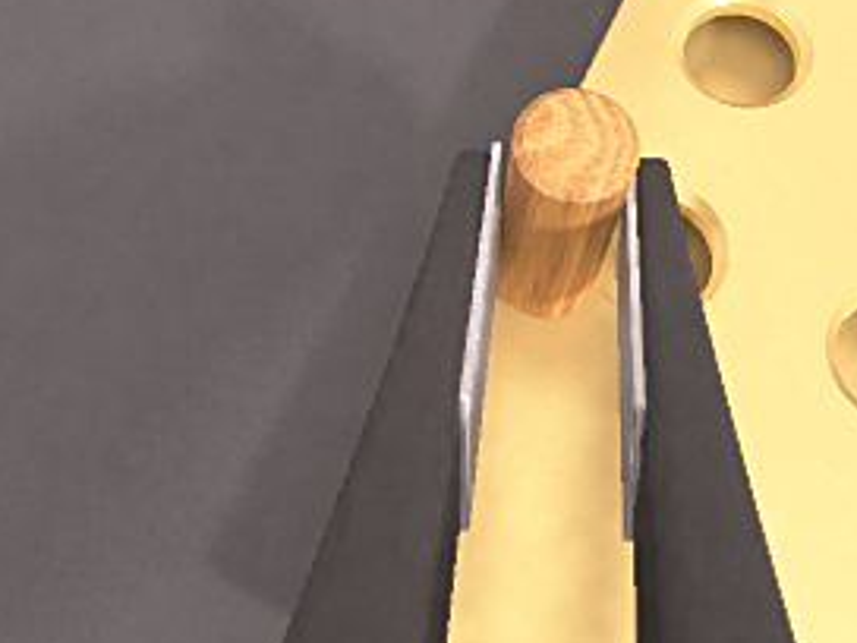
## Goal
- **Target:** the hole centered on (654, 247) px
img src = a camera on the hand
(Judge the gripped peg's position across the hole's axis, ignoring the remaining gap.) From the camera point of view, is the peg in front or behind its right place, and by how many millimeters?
In front, 7 mm
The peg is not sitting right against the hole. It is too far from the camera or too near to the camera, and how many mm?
Too near to the camera, by 7 mm.
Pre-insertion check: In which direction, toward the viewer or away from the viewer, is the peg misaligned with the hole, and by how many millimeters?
Toward the viewer, 7 mm
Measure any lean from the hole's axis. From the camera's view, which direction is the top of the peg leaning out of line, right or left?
Right
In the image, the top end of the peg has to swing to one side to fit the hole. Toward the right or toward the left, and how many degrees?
Toward the left, 2°
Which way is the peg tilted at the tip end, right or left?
Left
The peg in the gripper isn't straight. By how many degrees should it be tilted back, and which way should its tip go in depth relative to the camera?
2°, tip away from the camera
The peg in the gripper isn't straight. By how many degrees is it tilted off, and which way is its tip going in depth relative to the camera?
2°, tip toward the camera
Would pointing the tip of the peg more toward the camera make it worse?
Yes
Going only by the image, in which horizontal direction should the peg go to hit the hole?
Rightward
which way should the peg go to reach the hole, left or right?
right
